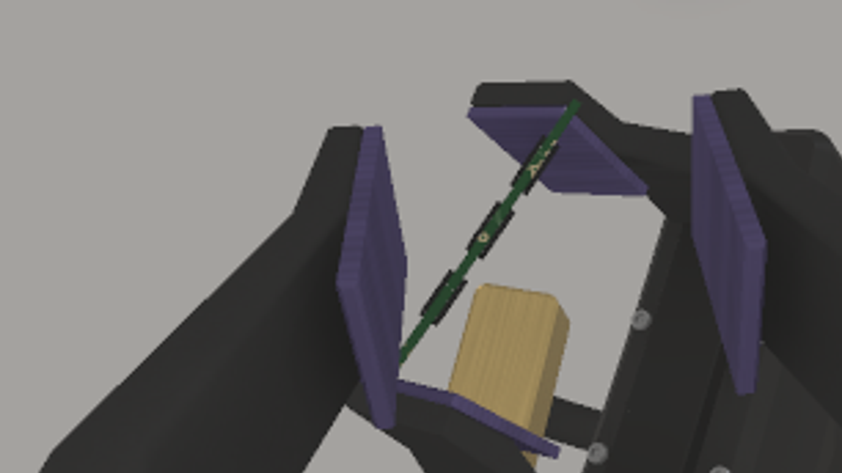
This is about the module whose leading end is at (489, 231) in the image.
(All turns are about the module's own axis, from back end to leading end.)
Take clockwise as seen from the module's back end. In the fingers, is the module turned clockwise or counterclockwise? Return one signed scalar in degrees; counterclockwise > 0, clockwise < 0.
13
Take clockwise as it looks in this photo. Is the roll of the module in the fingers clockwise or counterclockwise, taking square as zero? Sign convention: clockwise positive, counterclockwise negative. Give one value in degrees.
13
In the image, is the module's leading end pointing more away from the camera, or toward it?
Toward
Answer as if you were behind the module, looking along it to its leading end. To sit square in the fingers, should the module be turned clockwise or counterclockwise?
Clockwise
